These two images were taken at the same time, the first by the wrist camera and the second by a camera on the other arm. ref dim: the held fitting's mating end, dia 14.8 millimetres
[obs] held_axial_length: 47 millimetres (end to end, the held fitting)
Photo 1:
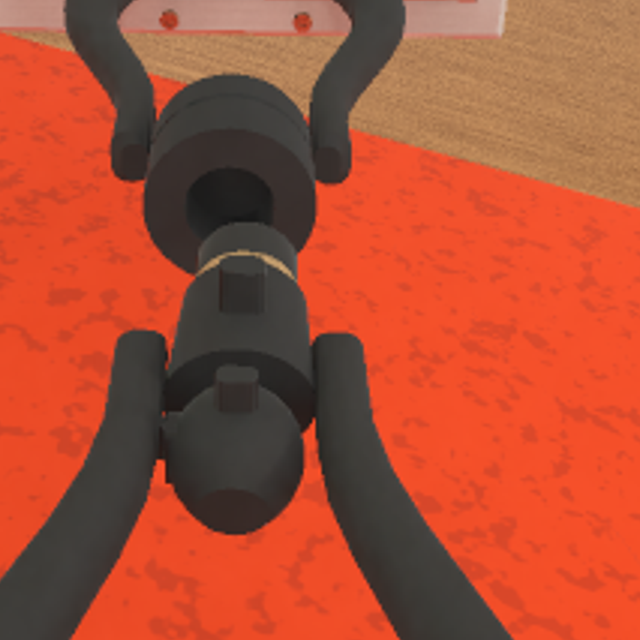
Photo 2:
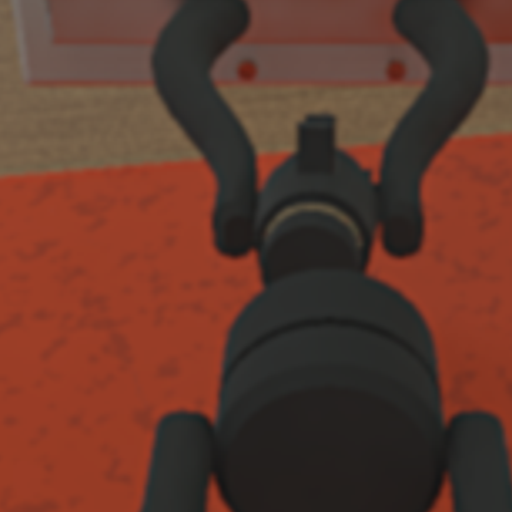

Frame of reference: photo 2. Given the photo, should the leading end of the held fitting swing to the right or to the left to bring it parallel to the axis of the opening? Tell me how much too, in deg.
right, 2 degrees
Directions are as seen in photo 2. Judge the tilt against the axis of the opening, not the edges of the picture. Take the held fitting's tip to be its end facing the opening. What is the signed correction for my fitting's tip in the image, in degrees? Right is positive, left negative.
2°
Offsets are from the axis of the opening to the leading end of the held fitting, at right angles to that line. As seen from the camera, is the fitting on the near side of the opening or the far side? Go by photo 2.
near
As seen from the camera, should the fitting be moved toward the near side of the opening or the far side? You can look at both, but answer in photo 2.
far
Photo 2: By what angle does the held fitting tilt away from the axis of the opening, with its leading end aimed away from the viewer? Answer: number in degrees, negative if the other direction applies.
-9
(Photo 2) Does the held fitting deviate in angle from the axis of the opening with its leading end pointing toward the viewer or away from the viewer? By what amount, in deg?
toward, 9 degrees
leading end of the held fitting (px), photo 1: (247, 259)
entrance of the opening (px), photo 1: (229, 208)
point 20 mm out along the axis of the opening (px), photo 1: (228, 273)
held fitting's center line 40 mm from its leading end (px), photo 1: (235, 466)
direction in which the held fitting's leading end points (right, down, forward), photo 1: [0.03, -0.70, 0.72]
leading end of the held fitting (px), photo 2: (309, 273)
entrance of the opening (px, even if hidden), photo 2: (329, 365)
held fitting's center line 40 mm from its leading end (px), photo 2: (320, 194)
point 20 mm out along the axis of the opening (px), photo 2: (329, 290)
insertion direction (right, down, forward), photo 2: [0.00, 0.60, -0.80]
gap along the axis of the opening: 20.3 mm
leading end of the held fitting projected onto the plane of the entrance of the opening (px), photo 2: (307, 348)
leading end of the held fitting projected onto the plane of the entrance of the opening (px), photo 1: (247, 195)
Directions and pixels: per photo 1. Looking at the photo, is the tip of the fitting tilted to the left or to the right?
To the right.
